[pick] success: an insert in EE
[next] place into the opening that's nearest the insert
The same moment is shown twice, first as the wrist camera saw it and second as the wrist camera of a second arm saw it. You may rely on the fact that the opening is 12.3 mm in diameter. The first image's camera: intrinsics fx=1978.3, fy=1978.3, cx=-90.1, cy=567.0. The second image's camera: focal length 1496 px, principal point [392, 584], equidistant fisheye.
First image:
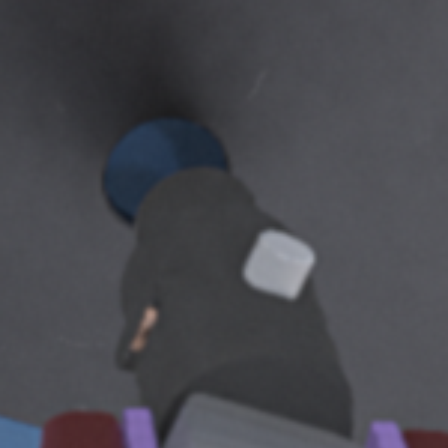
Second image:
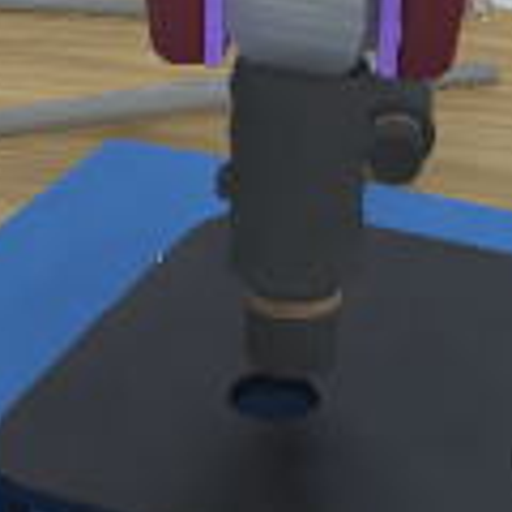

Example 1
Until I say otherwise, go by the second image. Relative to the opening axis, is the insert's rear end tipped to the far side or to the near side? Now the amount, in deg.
0°

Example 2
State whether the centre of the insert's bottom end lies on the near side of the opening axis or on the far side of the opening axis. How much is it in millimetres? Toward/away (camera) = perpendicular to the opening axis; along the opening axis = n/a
near side, 1.5 mm

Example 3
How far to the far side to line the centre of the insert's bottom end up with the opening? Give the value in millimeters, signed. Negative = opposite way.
1.5

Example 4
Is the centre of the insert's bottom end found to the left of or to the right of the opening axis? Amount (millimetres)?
right, 2.2 mm

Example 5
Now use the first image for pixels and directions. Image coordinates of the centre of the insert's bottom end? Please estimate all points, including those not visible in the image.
[196, 222]

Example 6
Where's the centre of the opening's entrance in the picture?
[166, 178]

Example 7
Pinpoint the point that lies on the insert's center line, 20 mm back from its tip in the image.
[222, 322]

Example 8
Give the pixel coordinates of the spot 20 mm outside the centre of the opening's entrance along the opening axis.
[189, 272]

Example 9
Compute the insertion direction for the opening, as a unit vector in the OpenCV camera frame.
[0.00, -0.58, 0.81]

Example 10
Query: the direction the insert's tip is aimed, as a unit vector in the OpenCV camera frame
[0.00, -0.58, 0.81]

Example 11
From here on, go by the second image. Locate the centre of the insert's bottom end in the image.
[291, 355]

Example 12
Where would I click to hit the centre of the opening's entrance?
[273, 394]

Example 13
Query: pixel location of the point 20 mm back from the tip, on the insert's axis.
[296, 214]

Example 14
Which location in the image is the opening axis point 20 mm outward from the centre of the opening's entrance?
[277, 258]

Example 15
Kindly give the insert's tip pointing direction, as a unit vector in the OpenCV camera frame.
[-0.06, 0.78, 0.63]

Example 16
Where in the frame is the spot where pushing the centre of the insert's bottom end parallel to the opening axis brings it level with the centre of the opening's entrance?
[290, 400]

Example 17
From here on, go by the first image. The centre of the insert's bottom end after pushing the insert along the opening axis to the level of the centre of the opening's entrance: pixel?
[187, 191]

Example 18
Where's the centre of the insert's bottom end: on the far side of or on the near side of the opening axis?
far side
